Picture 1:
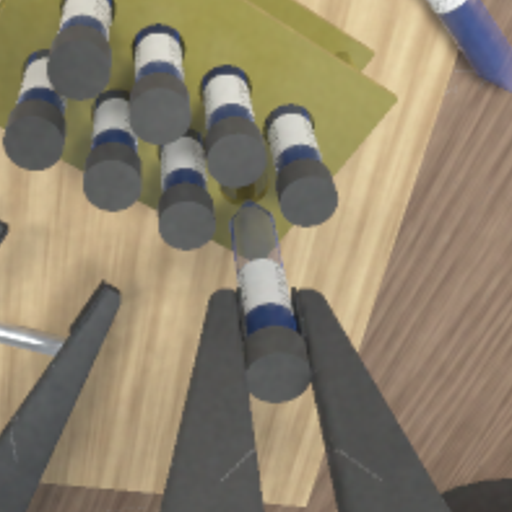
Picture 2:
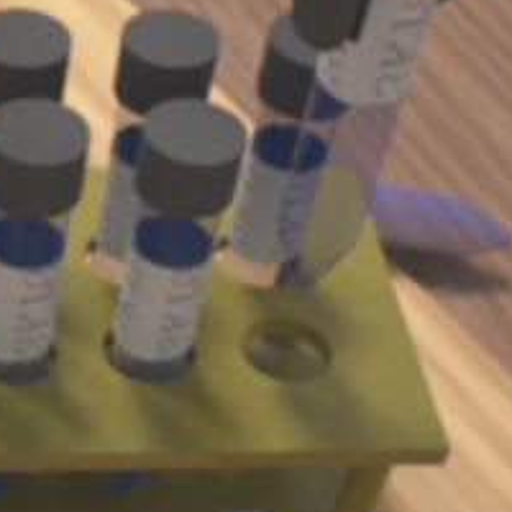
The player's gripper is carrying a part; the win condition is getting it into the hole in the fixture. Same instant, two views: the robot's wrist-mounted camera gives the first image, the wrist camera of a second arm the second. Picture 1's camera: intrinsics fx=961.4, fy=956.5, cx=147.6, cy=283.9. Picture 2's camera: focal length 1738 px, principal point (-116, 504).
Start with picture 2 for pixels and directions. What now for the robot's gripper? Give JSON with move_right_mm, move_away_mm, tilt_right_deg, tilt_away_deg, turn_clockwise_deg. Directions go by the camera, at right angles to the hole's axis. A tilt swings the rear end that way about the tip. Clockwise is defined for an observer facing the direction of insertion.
{"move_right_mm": 0.5, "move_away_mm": -0.5, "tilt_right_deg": 0, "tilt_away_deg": 0, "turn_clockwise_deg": 0}
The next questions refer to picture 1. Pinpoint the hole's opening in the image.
(244, 184)
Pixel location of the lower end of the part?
(248, 204)
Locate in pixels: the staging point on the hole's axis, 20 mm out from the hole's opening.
(252, 233)
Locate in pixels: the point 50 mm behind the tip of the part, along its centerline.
(274, 357)
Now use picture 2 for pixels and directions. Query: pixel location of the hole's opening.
(286, 349)
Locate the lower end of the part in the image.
(301, 283)
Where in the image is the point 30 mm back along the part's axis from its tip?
(369, 54)
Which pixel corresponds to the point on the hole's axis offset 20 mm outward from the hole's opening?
(326, 214)
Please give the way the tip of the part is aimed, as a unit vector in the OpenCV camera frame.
[-0.04, 0.65, 0.76]
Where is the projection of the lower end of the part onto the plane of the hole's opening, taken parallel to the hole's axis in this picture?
(283, 346)
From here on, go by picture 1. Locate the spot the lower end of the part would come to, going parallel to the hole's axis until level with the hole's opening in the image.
(244, 182)
